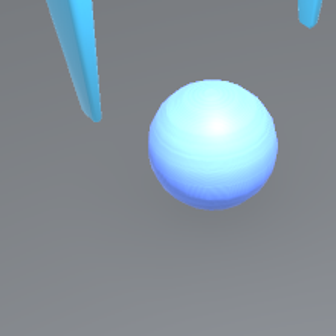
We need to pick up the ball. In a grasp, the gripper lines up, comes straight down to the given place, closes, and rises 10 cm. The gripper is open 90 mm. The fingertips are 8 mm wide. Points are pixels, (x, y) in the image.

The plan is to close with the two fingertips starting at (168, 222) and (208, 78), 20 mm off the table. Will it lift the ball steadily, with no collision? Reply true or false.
true
